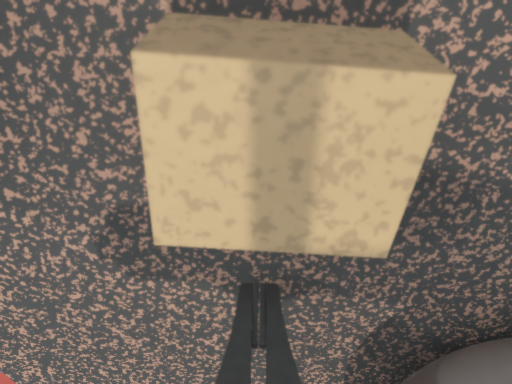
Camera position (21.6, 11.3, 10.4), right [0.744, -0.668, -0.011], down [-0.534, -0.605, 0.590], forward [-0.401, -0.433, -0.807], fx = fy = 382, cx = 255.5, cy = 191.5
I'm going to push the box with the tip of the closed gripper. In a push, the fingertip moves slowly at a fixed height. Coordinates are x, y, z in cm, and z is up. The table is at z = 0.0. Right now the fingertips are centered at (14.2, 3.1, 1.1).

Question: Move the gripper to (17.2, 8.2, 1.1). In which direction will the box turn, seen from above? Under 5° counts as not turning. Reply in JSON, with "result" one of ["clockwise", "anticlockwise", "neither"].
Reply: {"result": "clockwise"}

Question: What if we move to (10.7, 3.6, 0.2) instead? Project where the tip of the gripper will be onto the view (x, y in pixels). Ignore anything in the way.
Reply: (188, 299)
